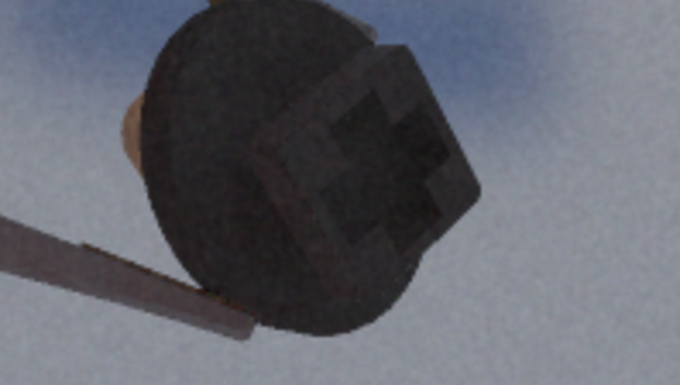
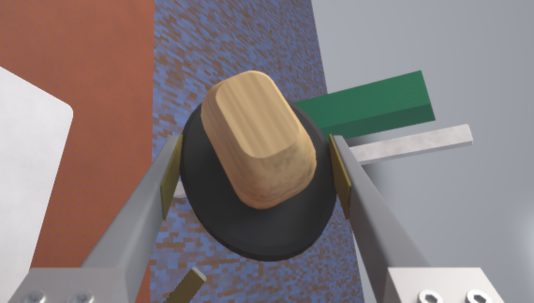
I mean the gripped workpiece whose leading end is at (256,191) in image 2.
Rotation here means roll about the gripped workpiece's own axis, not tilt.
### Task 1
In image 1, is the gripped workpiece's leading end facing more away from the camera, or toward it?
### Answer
Toward

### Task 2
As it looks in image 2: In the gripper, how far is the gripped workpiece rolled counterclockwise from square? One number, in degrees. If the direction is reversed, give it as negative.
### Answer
+27
